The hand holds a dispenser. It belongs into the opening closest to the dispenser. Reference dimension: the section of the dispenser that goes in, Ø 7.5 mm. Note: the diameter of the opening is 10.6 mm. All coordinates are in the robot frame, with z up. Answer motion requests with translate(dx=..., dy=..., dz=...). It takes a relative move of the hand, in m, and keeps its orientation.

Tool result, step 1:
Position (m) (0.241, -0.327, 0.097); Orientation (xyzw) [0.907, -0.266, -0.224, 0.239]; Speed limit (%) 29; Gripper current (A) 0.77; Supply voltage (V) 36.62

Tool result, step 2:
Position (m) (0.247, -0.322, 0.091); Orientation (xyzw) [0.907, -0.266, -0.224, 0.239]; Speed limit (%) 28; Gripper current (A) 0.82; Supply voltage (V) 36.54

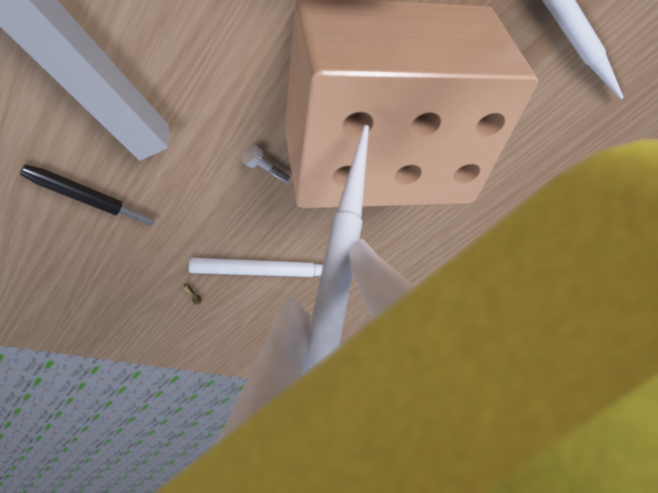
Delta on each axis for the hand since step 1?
(0.006, 0.005, -0.006)

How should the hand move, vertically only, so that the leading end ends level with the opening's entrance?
translate(dx=0.000, dy=0.000, dz=-0.008)
